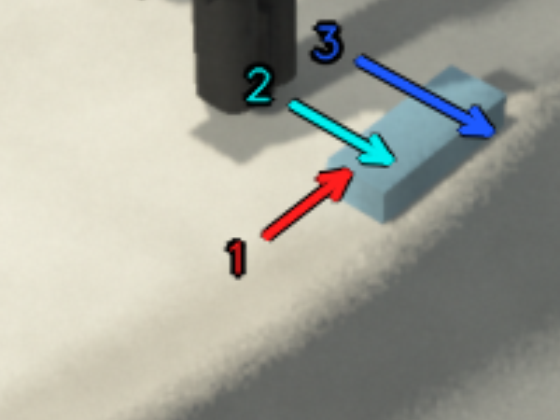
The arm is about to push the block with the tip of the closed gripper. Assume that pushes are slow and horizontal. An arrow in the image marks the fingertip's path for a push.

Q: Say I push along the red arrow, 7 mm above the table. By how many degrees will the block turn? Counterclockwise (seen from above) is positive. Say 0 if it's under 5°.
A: 0
